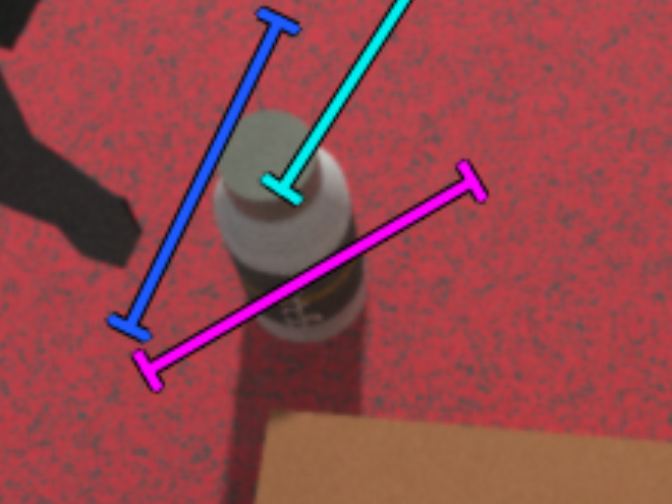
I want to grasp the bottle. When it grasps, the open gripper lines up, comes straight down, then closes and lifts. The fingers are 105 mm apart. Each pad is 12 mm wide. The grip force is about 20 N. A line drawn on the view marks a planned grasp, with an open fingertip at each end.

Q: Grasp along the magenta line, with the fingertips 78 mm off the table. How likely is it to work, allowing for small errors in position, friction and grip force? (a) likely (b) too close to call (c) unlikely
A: c
